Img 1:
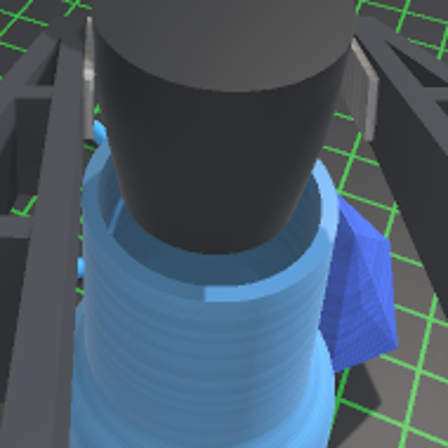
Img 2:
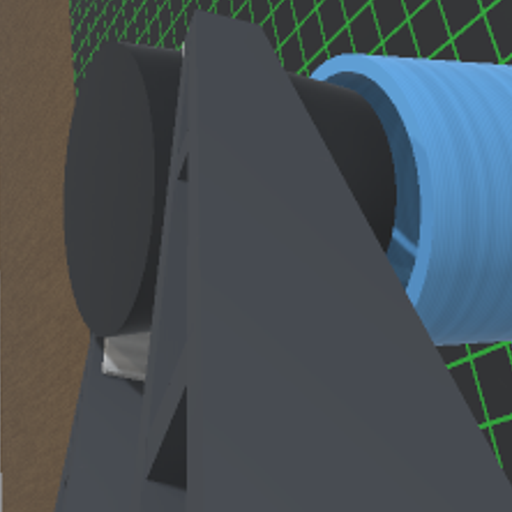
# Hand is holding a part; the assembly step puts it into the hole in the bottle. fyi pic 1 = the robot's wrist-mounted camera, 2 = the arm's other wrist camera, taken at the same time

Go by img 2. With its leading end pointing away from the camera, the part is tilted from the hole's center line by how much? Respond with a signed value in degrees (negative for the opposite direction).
0
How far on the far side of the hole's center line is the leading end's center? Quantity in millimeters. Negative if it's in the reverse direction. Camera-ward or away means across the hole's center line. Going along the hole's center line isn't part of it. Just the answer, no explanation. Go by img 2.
1.3
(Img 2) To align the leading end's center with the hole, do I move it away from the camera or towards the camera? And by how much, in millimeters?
towards, 1.3 mm
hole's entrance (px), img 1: x=208, y=192
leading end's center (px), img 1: x=207, y=182
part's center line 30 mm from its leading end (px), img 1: x=219, y=28
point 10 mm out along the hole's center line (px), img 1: x=212, y=145
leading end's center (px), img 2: x=339, y=185
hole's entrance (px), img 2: x=346, y=195
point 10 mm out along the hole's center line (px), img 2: x=282, y=194
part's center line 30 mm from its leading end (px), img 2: x=137, y=183
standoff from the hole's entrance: 0.2 mm
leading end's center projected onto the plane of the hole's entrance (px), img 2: x=340, y=185
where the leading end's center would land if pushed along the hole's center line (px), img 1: x=207, y=183
